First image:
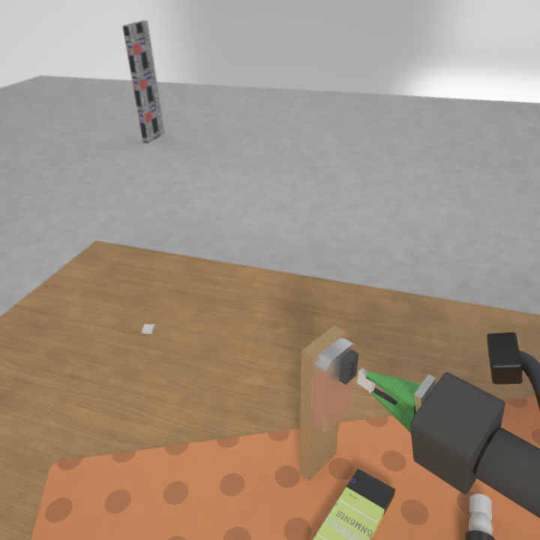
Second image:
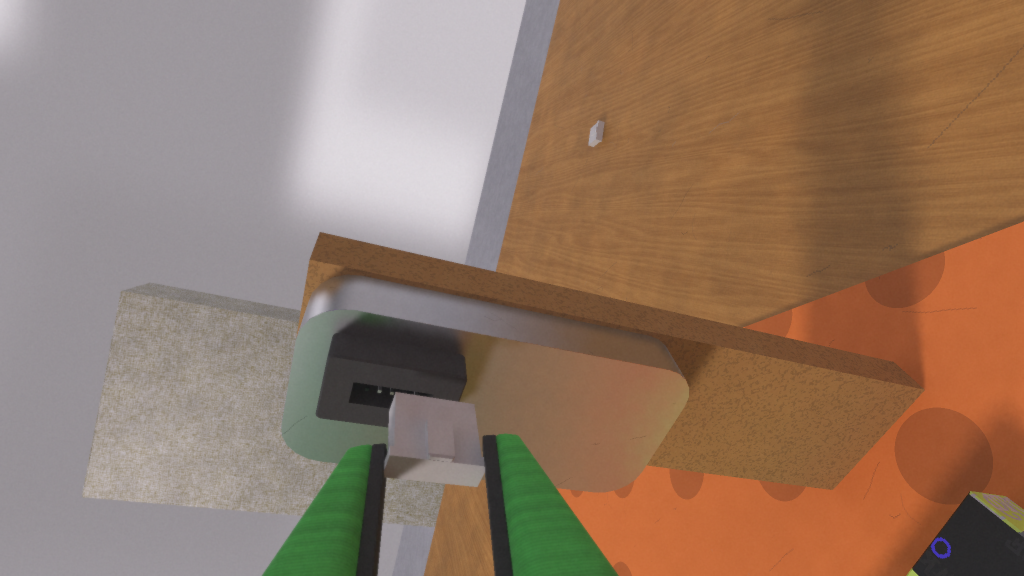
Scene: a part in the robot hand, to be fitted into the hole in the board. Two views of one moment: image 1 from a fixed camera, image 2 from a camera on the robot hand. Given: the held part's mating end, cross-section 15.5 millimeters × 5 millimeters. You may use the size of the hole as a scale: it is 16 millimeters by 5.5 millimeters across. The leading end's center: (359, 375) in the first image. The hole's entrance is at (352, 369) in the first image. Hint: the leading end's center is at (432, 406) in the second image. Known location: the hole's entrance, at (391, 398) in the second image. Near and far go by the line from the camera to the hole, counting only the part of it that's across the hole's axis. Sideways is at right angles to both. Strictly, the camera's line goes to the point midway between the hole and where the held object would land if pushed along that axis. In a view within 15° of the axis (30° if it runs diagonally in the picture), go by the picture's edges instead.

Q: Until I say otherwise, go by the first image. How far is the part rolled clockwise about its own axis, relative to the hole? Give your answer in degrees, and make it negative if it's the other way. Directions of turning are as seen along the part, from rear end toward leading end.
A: 2

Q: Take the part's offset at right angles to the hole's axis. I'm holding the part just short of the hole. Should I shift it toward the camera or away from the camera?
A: I should shift it toward the camera.

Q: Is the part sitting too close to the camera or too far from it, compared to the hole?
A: Too far

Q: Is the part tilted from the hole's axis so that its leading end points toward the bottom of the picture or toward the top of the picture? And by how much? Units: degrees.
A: Up, 1 degree

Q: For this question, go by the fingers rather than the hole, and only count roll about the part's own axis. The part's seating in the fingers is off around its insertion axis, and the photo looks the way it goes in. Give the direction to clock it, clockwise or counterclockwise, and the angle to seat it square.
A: counterclockwise, 20°

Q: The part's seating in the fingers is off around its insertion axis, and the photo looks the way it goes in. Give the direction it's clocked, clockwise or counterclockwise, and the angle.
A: clockwise, 20°

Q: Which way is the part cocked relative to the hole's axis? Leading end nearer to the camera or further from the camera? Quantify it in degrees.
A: Nearer, 1 degree
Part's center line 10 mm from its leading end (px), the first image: (368, 381)
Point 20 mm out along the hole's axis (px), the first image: (371, 380)
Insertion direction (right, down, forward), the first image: [-0.71, -0.38, 0.59]
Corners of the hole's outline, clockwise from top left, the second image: (353, 382), (433, 394), (427, 414), (348, 402)
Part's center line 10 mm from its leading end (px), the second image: (434, 446)
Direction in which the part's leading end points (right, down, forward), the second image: [-0.16, -0.54, 0.83]
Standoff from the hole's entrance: 5.2 mm
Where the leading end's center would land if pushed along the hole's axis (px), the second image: (432, 388)
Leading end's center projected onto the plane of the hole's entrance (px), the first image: (354, 372)
